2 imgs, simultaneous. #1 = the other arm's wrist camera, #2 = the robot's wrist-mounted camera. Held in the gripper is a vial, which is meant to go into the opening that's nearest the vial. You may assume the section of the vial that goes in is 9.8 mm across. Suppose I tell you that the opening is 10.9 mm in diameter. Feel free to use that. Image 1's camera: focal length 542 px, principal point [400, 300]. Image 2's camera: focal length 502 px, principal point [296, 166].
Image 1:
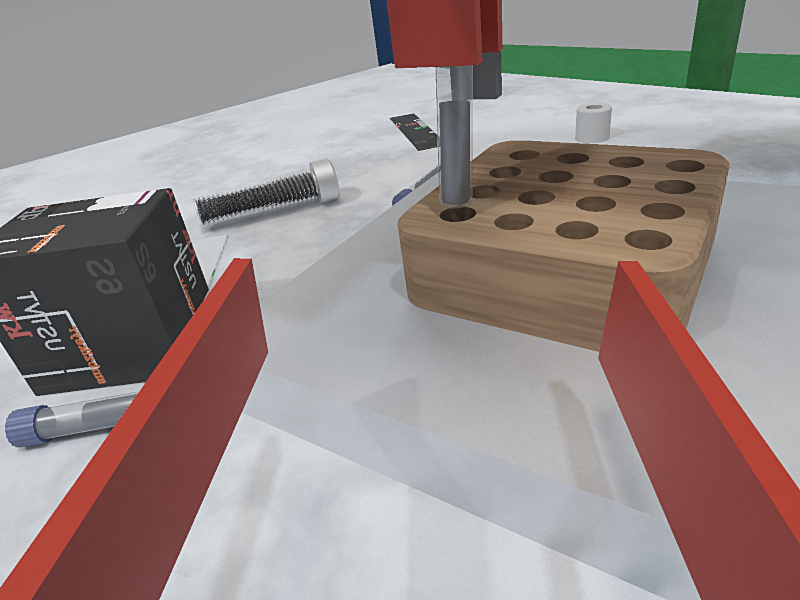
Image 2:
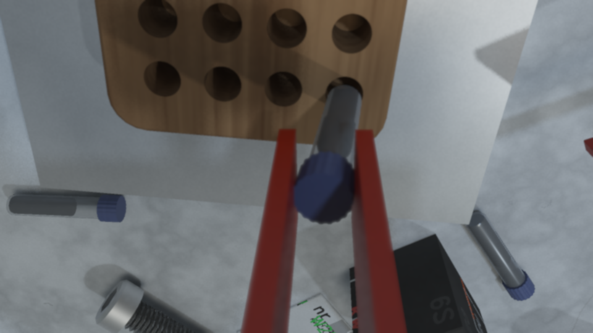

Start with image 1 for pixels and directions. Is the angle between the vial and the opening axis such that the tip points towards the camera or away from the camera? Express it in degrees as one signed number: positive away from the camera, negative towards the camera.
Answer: -6
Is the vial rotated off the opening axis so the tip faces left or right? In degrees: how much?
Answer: 3 deg left
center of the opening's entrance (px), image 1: [457, 214]
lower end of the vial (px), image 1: [455, 203]
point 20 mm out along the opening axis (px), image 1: [452, 147]
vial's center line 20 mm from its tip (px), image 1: [454, 134]
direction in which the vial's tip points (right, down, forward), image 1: [0.06, 0.89, 0.46]
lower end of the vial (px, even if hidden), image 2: [344, 100]
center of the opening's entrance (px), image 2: [344, 94]
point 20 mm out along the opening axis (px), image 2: [346, 125]
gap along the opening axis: 3.3 mm
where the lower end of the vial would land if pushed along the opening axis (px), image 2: [344, 95]
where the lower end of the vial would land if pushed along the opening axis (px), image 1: [456, 214]
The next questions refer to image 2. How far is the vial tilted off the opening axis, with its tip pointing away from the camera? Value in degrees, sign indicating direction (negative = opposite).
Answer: 1
